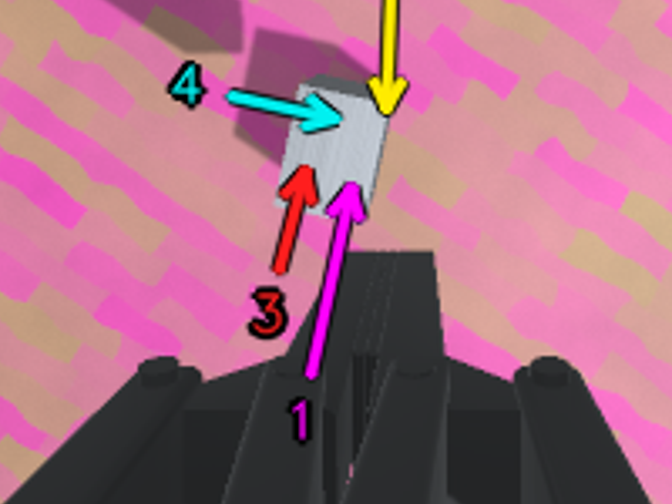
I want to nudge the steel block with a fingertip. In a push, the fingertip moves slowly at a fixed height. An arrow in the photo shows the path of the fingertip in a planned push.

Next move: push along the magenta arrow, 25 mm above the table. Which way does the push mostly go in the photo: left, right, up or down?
up

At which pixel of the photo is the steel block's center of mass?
[339, 144]

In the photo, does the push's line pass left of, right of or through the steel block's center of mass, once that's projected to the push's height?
Right of it

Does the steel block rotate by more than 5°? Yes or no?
Yes
